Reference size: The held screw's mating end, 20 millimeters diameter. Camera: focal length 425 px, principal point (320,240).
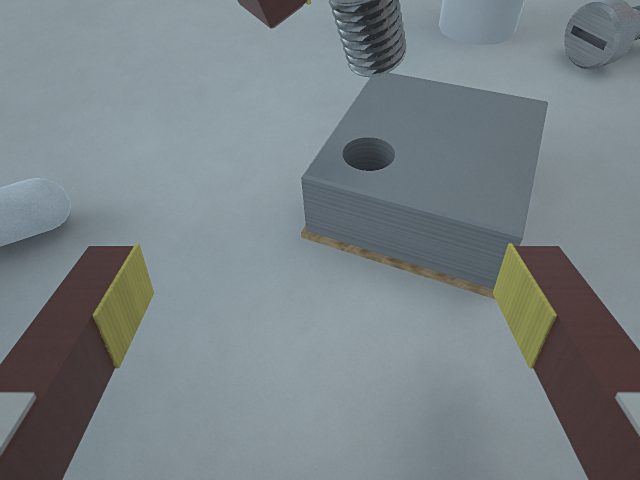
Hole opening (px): (368,153)
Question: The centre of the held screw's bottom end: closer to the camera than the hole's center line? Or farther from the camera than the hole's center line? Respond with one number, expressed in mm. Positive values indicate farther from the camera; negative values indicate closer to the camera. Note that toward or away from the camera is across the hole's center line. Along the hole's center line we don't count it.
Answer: 0.8
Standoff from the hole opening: 39.6 mm
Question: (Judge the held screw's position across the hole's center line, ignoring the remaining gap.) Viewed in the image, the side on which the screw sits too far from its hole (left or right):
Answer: Right
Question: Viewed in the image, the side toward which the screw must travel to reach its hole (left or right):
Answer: Left
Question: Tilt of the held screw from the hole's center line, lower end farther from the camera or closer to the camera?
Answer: Farther
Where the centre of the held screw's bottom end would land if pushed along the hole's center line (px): (371,152)
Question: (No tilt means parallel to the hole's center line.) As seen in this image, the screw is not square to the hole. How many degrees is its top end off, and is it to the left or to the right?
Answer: 14 degrees, to the left
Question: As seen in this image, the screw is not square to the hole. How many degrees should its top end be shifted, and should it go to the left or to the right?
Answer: 14 degrees, to the right
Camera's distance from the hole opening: 17.6 cm
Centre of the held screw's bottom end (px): (377,56)
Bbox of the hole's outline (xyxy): [342, 137, 395, 170]
